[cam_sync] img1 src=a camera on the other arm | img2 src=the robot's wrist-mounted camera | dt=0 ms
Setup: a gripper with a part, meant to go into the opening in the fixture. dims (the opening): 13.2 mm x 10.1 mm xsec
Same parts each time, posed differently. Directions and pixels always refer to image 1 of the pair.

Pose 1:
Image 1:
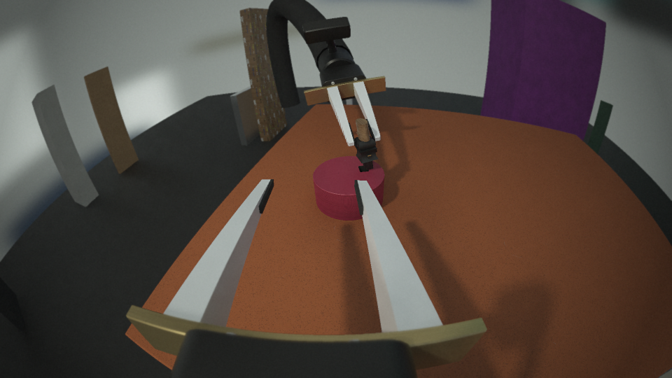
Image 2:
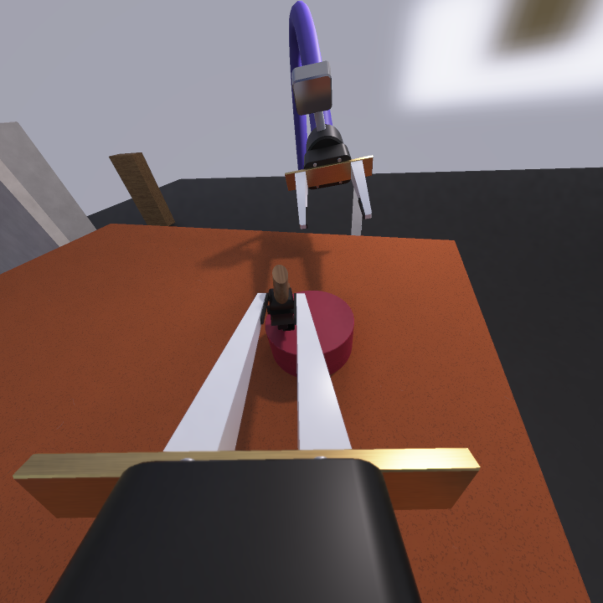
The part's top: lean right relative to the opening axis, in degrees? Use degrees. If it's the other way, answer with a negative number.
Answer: -8
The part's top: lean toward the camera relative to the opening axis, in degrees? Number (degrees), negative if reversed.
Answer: -1
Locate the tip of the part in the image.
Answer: (368, 167)
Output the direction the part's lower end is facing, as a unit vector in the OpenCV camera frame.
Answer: [0.19, 0.82, 0.55]
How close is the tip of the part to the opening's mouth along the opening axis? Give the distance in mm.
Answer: 1 mm

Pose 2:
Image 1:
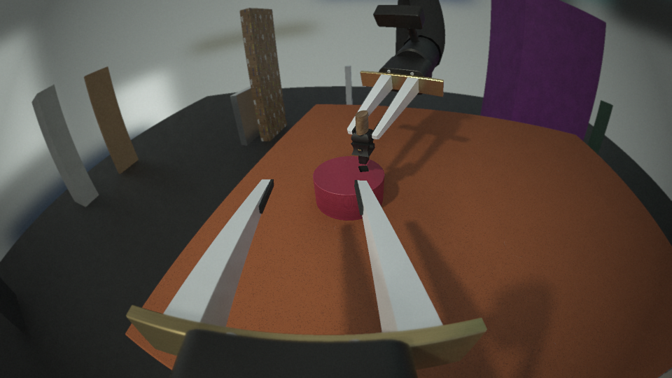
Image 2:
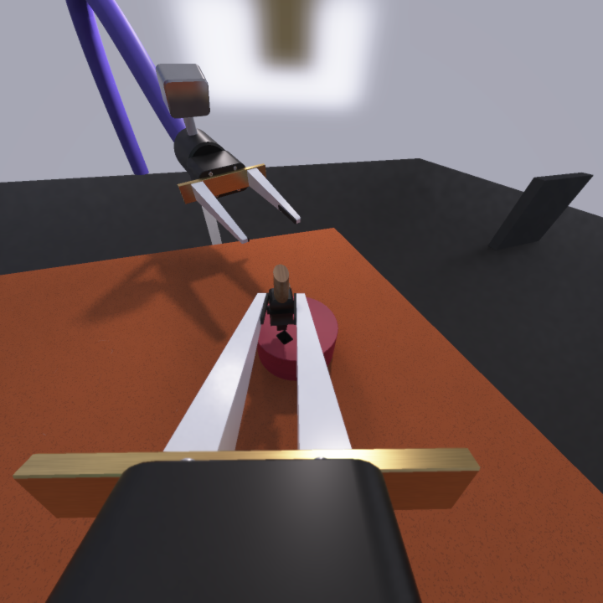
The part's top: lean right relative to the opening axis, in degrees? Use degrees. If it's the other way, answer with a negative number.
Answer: -2
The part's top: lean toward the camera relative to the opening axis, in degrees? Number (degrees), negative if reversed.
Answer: 1
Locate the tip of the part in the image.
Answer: (364, 161)
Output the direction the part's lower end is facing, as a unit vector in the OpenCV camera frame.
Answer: [0.10, 0.80, 0.59]
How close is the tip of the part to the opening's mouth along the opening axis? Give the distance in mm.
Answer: 12 mm

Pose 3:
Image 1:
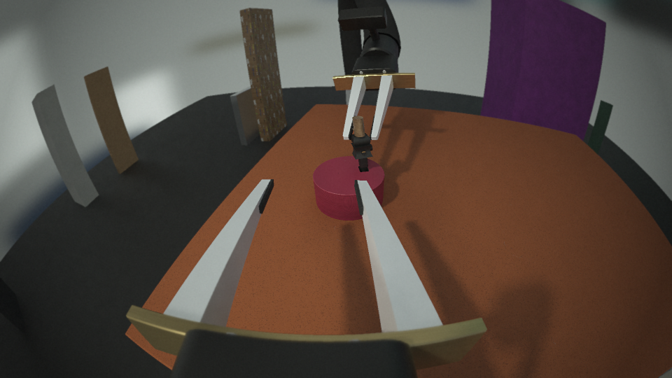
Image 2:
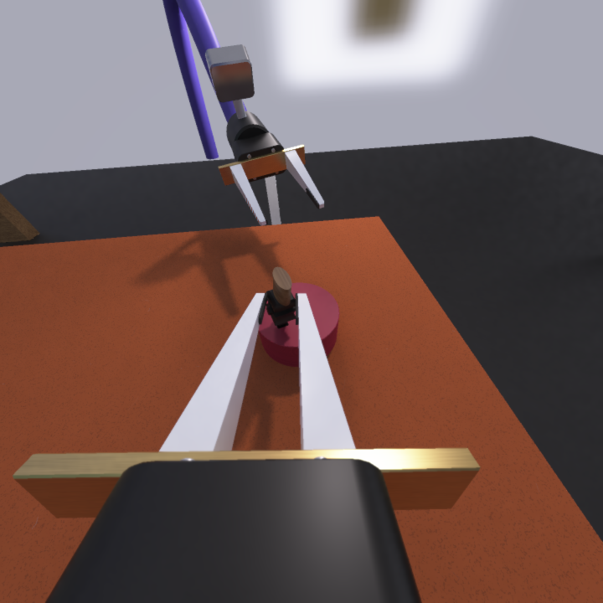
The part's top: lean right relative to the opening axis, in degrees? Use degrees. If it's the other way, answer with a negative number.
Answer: -6
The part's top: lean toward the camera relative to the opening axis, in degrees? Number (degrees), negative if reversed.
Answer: -9
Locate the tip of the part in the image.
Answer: (363, 165)
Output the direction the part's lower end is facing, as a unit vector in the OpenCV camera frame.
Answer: [0.15, 0.89, 0.43]
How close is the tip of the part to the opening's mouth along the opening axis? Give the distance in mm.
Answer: 4 mm

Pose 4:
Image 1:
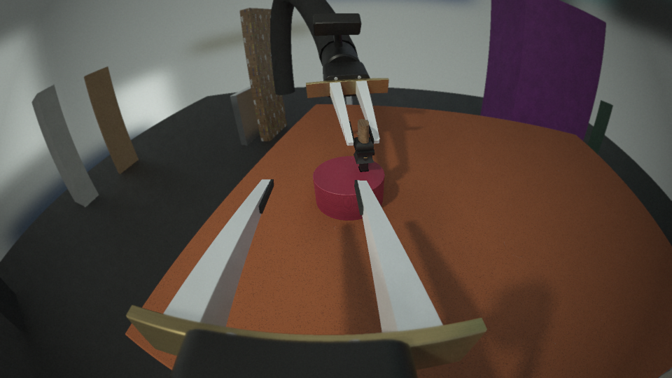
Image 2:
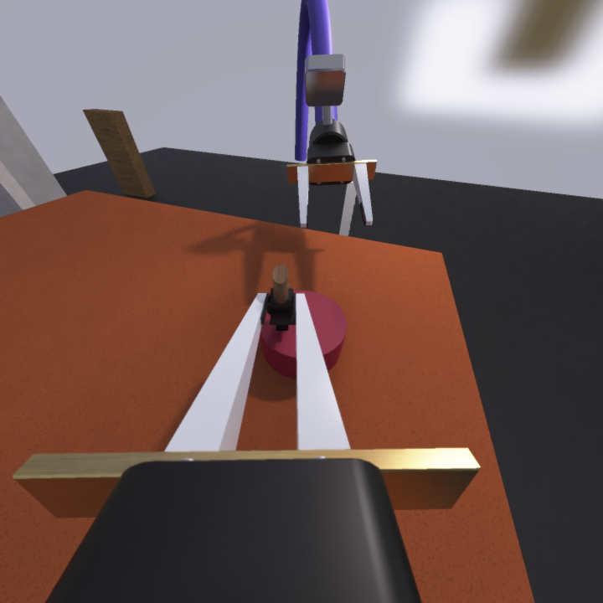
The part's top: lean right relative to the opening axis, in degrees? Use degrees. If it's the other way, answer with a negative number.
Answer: 0
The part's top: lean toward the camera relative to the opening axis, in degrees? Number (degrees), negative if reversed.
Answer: 0
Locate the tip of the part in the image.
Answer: (363, 168)
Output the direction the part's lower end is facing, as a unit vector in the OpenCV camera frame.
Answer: [0.06, 0.81, 0.58]
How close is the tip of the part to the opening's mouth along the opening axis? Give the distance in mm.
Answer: 0 mm
